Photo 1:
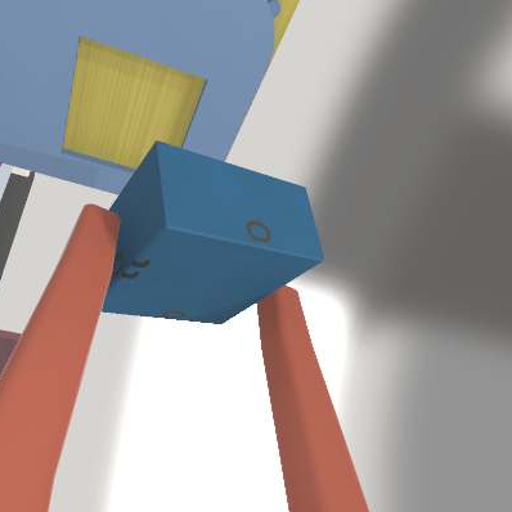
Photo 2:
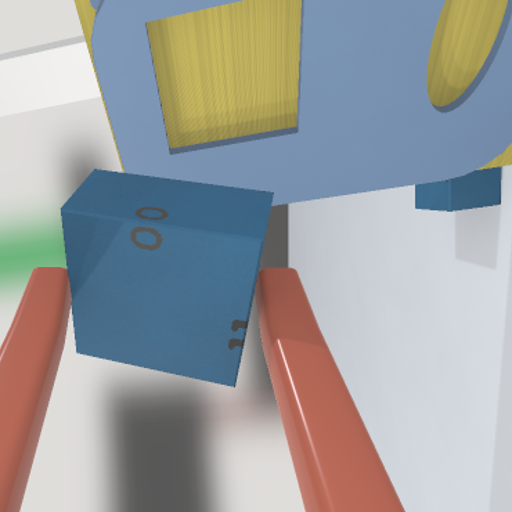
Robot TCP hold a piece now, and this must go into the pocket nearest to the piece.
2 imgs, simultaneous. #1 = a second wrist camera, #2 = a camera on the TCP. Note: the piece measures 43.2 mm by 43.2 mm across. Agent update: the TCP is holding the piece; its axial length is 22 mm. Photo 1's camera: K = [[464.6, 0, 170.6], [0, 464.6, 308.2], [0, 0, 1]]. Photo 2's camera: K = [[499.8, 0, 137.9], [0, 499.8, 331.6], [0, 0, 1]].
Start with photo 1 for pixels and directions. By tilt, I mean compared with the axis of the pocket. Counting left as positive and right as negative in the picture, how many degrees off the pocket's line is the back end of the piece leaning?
-9°
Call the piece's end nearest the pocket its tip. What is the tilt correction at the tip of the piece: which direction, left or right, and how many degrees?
Right, 9°
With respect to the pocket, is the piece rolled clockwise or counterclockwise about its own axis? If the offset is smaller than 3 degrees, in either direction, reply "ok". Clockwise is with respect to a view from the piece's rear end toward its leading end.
Clockwise
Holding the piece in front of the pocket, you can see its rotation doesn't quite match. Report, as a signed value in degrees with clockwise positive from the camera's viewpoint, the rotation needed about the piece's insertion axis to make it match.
-11 degrees
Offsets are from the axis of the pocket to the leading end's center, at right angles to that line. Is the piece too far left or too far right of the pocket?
right
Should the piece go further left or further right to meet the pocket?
left
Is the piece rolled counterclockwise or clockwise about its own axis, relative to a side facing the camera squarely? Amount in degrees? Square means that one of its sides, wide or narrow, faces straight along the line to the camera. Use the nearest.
Clockwise, 36 degrees
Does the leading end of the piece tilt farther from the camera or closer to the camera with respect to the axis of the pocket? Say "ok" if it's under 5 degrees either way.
Closer
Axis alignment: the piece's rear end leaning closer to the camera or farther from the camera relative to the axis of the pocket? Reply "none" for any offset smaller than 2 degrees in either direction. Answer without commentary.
Farther
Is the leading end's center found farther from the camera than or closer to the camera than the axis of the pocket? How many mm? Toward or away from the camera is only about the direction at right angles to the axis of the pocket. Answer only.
Closer, 7.2 mm
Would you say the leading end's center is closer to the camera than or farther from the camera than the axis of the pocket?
Closer
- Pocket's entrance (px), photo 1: (129, 118)
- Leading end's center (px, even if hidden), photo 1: (190, 214)
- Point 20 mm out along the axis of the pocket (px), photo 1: (124, 148)
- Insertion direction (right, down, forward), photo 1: [0.02, -0.76, 0.65]
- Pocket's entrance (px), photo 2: (228, 82)
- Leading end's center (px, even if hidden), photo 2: (176, 256)
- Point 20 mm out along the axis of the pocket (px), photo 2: (233, 117)
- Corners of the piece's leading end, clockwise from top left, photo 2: (97, 170), (271, 193), (245, 331), (104, 304)
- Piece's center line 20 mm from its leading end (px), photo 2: (156, 301)
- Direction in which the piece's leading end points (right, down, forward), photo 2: [0.29, -0.64, 0.71]
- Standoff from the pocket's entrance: 61.3 mm
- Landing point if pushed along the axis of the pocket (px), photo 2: (173, 126)
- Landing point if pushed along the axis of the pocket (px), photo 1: (189, 106)
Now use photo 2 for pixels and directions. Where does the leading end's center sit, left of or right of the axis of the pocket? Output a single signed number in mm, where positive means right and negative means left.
-18.7
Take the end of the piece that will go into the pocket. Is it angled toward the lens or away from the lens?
Away from the lens
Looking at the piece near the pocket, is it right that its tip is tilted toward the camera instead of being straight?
No
